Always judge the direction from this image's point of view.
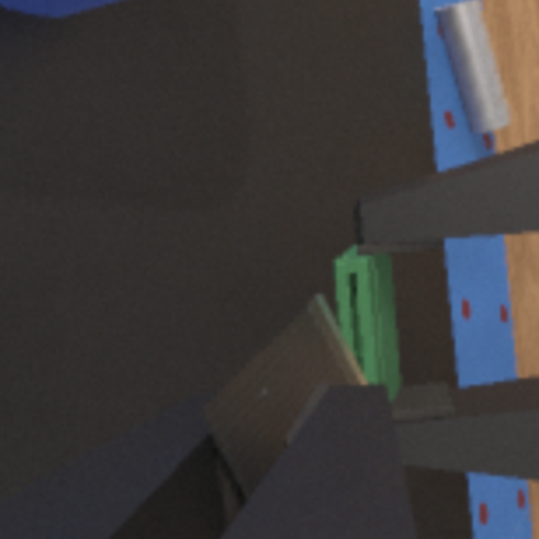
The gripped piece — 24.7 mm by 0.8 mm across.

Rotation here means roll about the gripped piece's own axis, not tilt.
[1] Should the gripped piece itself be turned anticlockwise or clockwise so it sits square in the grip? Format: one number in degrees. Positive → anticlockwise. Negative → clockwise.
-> -21.9
